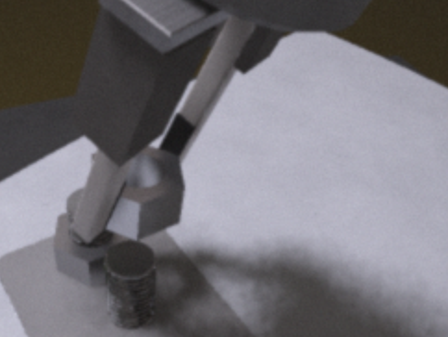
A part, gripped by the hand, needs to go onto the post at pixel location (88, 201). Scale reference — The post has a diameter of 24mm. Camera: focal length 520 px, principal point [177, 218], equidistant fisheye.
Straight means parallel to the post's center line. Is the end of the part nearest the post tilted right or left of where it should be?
left
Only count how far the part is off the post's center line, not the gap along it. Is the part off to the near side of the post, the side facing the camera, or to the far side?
near
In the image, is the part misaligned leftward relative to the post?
No
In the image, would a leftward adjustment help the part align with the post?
Yes
